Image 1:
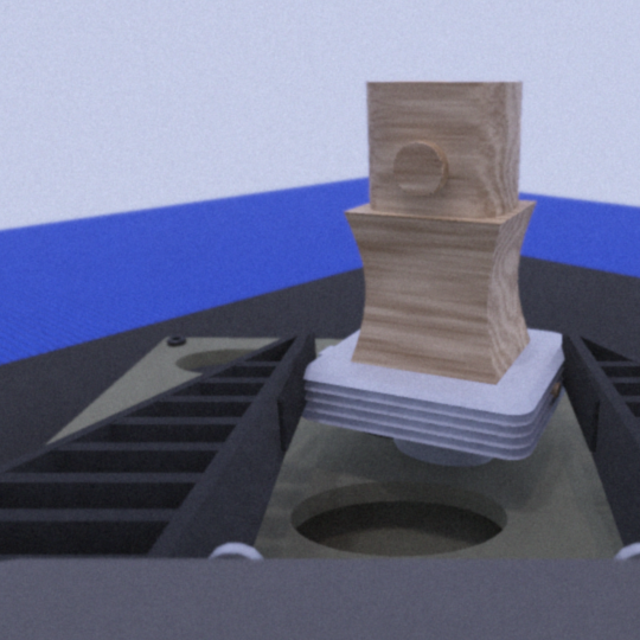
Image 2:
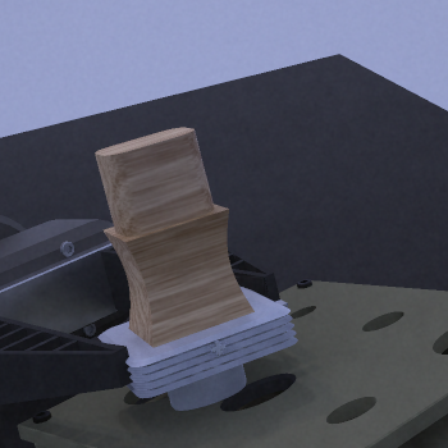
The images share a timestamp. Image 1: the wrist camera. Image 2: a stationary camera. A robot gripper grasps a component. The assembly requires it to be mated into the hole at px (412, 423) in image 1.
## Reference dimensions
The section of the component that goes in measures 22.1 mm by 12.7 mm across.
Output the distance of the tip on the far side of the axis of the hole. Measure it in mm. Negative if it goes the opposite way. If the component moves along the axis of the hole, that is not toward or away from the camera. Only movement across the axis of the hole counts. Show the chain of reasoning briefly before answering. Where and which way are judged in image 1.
Image 1: tip at (443, 449), hole at (412, 423)
Image 2: tip at (210, 396), hole at (258, 391)
Let g be the gap along the axis, d the offset away from image 1's camera, and s the offset to the right in image 1
s ≈ 6.8 mm
In image 1 it looks -5.4 mm out along the axis: 0.89 g + 0.46 d - 0.01 s = -5.4
In image 2 it looks 2.2 mm out along the axis: 0.94 g - 0.27 d - 0.22 s = 2.2
Solving: g = 0.4 mm, d = -12.3 mm
So: -12.3
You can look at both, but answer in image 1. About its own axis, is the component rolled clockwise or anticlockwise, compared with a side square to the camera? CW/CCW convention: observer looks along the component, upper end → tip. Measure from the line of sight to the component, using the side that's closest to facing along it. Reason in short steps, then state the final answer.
Across its tip, its midline runs from (398, 440) to (491, 458)
Square to the camera, that would run from (393, 449) to (493, 449)
So it's rolled about 21° clockwise
So: Clockwise
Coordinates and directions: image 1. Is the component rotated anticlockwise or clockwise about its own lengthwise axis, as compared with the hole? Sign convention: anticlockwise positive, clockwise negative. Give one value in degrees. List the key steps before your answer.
Across its tip, its midline runs from (398, 440) to (491, 458)
Matched to the hole, that would run from (394, 448) to (493, 450)
So it's rolled about 20° clockwise
So: -20
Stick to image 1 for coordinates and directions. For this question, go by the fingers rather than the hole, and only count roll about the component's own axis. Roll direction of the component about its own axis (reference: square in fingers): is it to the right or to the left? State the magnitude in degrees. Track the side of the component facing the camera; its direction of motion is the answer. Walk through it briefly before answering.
Across its tip, its midline runs from (398, 440) to (491, 458)
Square in the fingers, that would run from (393, 449) to (493, 449)
So it's rolled about 22° to the left
So: 22 degrees left
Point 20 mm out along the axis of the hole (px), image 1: (411, 340)
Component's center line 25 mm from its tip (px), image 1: (444, 336)
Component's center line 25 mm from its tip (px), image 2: (187, 309)
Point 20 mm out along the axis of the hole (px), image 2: (241, 322)
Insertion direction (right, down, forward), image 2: [0.24, 0.96, 0.13]
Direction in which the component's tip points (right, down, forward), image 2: [0.24, 0.96, 0.13]
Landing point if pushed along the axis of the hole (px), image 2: (210, 397)
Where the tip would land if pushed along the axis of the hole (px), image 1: (443, 451)
